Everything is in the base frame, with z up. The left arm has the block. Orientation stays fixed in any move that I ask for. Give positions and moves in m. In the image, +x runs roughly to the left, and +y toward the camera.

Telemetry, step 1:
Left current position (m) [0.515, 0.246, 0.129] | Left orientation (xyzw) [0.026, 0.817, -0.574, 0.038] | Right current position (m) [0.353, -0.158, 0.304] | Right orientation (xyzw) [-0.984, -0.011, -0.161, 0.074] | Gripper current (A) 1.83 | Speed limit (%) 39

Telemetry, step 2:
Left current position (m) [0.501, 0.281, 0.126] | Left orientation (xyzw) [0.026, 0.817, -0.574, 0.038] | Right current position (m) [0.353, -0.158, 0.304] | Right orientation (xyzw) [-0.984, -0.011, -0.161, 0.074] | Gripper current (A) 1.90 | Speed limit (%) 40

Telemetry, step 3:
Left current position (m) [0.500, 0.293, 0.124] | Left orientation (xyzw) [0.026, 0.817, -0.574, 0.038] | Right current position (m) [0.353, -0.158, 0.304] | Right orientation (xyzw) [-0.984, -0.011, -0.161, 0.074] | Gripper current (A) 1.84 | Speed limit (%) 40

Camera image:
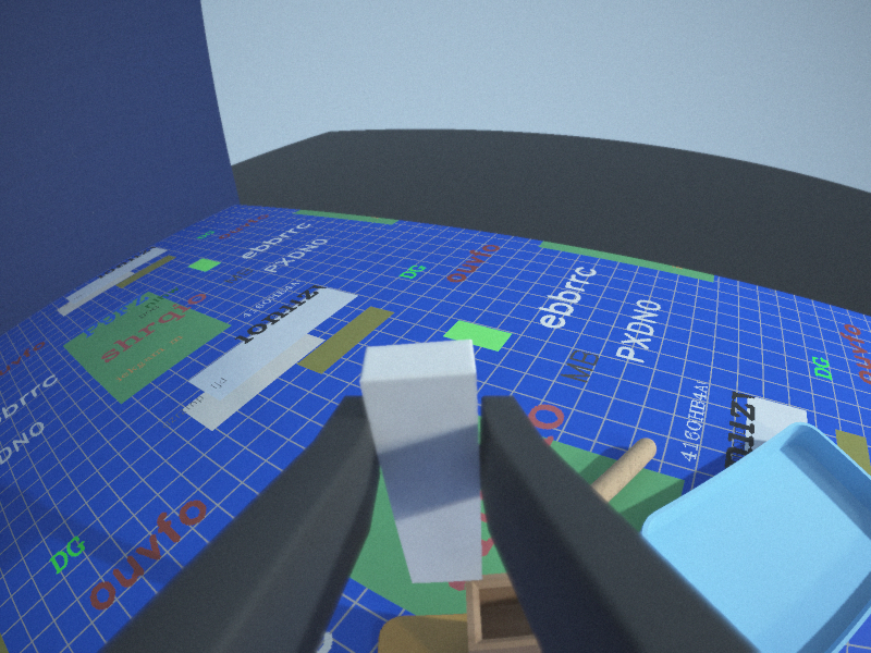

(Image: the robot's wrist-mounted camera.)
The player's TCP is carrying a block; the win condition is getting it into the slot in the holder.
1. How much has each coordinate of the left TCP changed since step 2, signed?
[-0.001, 0.012, -0.002]

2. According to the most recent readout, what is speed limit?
40%
